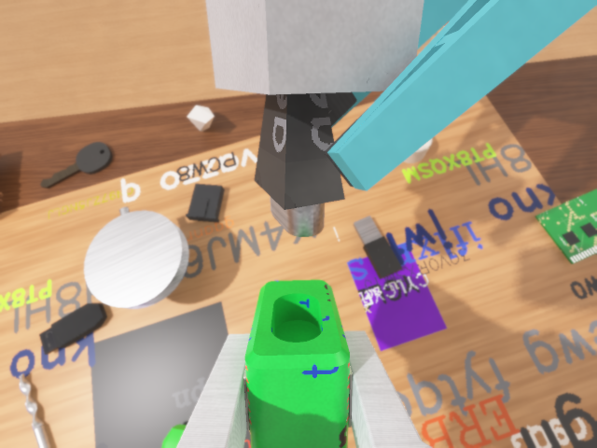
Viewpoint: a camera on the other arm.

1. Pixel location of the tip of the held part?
(296, 220)
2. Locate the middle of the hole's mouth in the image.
(296, 314)
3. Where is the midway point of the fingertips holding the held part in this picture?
(299, 164)
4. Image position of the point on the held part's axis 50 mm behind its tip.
(292, 4)
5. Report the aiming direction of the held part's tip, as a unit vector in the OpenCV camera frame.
[0.01, 0.90, 0.43]
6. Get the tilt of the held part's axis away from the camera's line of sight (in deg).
65 deg
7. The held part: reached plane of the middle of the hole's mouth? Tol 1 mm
No
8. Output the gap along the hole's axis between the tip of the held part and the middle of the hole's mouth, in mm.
24.1 mm
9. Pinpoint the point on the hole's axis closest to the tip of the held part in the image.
(294, 228)
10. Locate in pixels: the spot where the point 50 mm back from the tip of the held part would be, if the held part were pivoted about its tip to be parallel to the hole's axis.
(291, 18)
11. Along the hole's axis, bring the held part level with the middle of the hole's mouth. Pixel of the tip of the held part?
(297, 299)
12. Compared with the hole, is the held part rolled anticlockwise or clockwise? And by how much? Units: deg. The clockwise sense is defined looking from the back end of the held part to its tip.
Anticlockwise, 22 deg
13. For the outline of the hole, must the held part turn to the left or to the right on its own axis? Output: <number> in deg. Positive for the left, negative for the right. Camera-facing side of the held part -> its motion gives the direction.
22
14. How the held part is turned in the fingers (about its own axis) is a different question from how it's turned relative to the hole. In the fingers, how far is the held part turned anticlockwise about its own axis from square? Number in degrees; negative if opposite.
2
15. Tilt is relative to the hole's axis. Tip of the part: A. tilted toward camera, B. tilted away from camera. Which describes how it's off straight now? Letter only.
B
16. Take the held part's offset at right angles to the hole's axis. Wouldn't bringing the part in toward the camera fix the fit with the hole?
Yes
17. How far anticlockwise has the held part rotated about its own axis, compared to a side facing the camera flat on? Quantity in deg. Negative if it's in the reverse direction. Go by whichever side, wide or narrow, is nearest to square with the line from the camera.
23
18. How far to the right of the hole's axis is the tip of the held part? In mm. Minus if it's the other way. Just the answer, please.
0.4
